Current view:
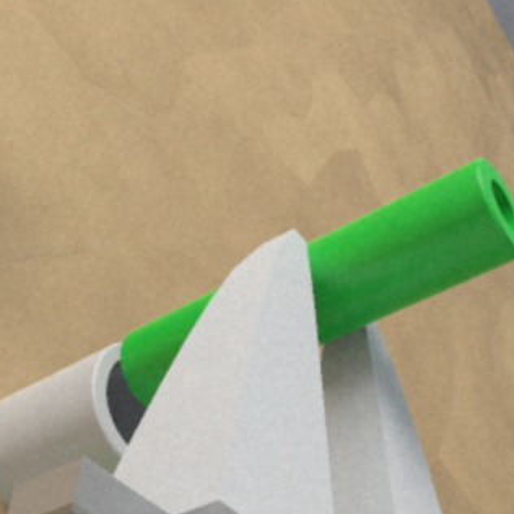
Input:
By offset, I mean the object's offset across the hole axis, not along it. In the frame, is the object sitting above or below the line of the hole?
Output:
Above
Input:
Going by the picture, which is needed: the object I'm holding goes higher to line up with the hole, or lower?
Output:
lower
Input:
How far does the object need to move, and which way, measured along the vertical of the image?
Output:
5.8 mm toward the bottom
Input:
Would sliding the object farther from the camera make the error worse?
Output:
Yes
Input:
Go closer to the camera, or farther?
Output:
Closer.
